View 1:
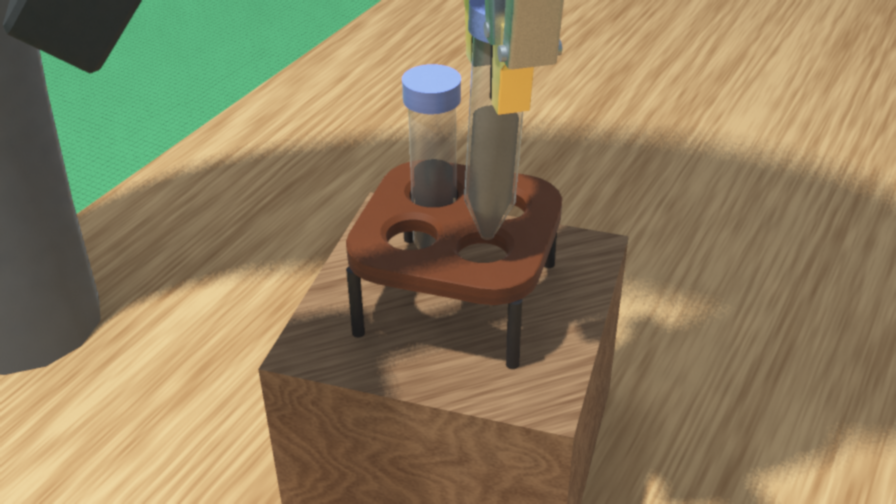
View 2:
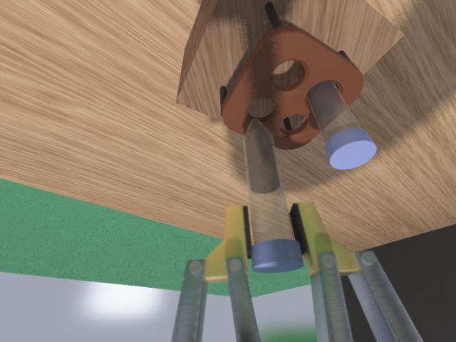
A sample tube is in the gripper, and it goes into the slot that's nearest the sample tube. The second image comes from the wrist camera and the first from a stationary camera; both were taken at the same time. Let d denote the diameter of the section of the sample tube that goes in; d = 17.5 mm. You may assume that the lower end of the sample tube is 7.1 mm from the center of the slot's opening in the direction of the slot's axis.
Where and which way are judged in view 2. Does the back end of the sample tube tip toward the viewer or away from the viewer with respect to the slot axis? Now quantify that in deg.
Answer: away, 3°
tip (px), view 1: [487, 236]
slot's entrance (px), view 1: [482, 243]
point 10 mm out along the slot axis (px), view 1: [483, 220]
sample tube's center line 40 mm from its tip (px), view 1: [494, 137]
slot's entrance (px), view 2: [262, 113]
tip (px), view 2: [254, 121]
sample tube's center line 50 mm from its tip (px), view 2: [265, 190]
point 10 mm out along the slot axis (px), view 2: [264, 123]
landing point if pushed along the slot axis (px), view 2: [253, 113]
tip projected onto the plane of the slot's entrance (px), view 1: [486, 252]
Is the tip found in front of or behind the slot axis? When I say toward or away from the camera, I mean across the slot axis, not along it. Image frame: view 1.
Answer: in front
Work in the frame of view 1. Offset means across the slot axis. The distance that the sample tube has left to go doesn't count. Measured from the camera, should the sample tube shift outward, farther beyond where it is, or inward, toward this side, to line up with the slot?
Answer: Outward
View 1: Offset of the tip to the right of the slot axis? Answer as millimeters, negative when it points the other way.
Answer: 2
